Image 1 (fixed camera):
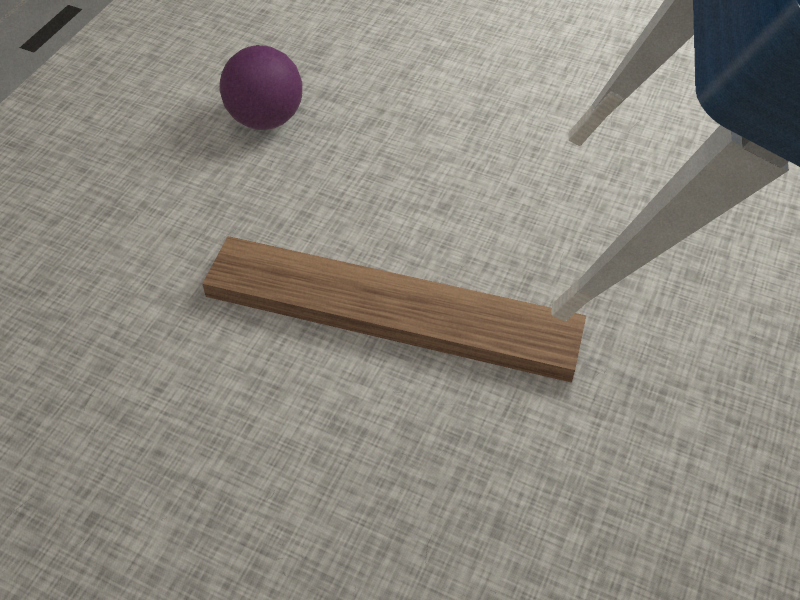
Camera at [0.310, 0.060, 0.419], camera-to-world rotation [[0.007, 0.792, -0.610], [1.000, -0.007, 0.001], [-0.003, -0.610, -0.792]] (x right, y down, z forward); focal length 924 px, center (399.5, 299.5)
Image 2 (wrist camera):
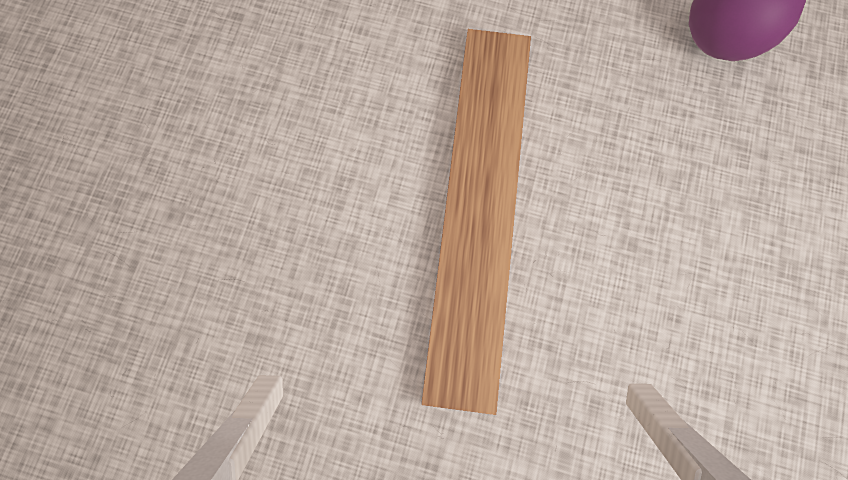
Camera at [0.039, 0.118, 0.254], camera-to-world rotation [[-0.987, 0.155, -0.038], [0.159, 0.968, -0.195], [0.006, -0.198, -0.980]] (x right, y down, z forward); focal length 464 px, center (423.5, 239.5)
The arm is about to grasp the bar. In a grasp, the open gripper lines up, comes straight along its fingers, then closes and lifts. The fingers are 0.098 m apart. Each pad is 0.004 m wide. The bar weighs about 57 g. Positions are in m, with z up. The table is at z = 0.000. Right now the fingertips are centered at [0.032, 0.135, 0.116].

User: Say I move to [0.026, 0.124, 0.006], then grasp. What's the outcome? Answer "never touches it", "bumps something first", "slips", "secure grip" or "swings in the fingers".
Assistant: secure grip

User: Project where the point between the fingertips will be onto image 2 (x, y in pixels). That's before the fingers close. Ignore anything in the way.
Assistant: [447, 341]

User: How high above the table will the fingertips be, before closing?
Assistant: 0.006 m
